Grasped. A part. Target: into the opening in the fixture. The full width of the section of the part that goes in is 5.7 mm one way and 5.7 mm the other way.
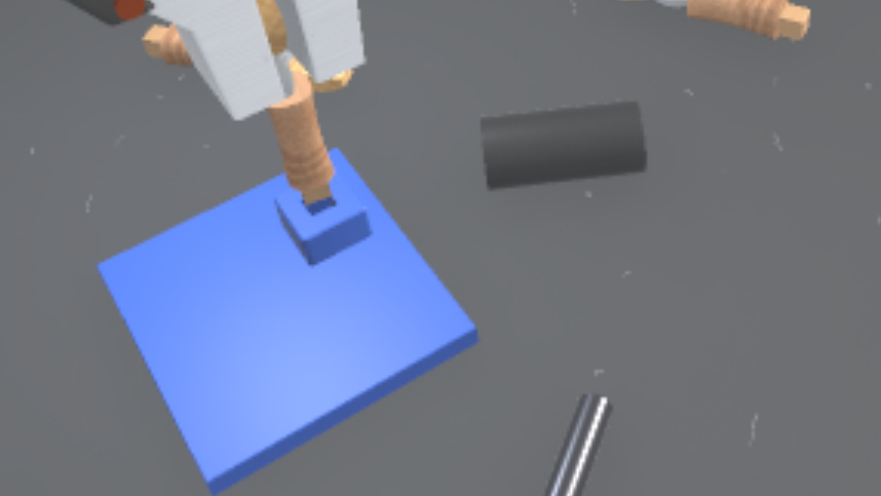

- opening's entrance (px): (319, 202)
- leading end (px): (315, 191)
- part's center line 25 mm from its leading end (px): (290, 106)
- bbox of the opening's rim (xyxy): [300, 187, 338, 217]
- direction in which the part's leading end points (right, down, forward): [0.06, 0.71, 0.70]
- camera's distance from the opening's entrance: 25.9 cm
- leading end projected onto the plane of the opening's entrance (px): (318, 202)
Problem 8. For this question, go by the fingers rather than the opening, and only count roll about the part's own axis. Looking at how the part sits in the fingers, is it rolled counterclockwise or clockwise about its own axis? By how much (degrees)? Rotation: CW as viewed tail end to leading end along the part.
Can't tell exactly from this view: somewhere between 23.0° clockwise and 14.0° counterclockwise. I'd look again from closer, or from another side.
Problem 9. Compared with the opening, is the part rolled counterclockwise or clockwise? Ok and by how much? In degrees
Can't tell exactly from this view: probably between 17.0° clockwise and 20.0° counterclockwise. A closer look or another angle would help.
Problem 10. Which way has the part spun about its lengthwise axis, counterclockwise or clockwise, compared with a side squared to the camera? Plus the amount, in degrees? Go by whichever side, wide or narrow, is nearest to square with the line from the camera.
Unclear from this view: probably between 24.0° clockwise and 13.0° counterclockwise. I'd look again from closer, or from another side.
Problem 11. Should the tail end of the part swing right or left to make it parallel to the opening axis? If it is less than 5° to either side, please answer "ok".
ok
